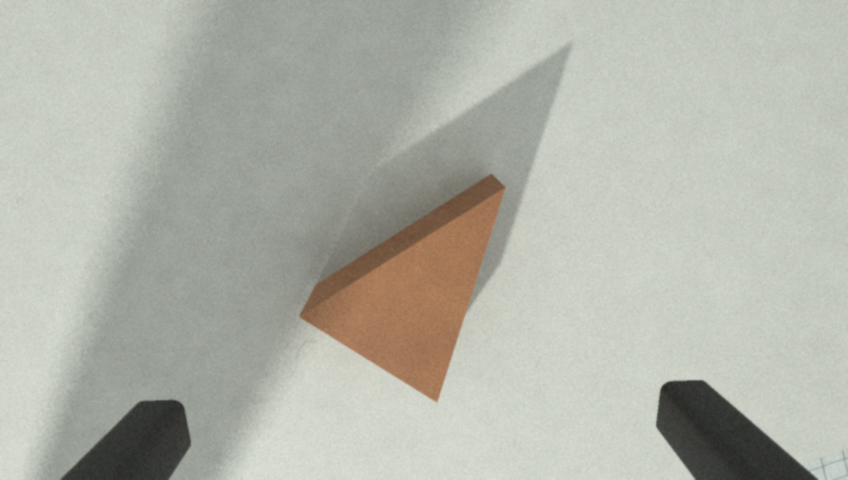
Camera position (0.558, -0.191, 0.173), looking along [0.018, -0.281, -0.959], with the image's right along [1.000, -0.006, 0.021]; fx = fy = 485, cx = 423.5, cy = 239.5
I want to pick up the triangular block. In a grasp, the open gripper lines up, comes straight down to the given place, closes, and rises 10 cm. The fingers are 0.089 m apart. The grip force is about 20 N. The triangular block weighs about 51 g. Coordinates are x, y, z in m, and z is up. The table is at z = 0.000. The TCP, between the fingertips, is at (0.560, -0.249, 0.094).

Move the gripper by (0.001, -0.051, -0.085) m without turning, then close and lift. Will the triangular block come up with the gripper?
No.

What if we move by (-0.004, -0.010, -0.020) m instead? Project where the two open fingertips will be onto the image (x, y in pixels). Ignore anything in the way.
(213, 405) and (593, 391)

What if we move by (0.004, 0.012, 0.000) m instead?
(200, 367) and (687, 349)

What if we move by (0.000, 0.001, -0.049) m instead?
(263, 310) and (576, 299)
